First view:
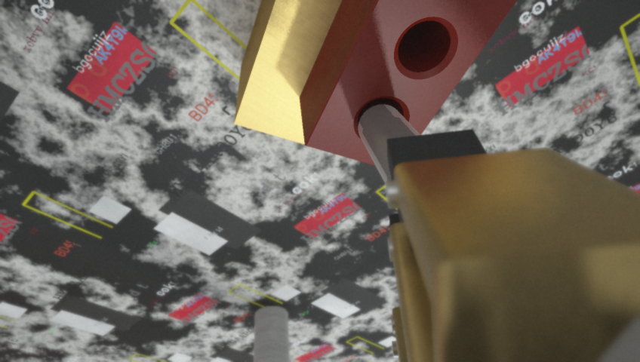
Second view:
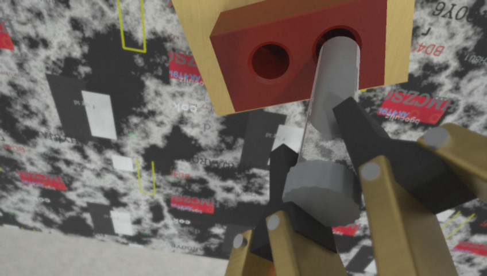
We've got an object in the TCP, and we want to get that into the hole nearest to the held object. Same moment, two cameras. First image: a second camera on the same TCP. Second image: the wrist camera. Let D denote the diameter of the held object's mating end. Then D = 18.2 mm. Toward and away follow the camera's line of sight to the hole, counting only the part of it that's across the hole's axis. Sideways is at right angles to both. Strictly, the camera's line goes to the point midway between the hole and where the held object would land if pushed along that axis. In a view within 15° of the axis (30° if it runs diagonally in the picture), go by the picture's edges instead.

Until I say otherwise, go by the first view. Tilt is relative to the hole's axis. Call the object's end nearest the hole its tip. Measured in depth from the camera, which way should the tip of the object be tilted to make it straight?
Toward the camera

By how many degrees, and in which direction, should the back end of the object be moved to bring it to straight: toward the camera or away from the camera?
14°, away from the camera

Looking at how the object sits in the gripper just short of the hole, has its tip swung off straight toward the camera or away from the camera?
Its tip has swung 14° away from the camera.

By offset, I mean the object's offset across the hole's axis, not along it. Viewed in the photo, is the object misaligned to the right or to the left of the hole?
Left

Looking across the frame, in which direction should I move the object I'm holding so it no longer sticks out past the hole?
To the right.

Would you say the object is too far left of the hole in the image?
Yes

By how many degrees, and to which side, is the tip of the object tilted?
6° to the left
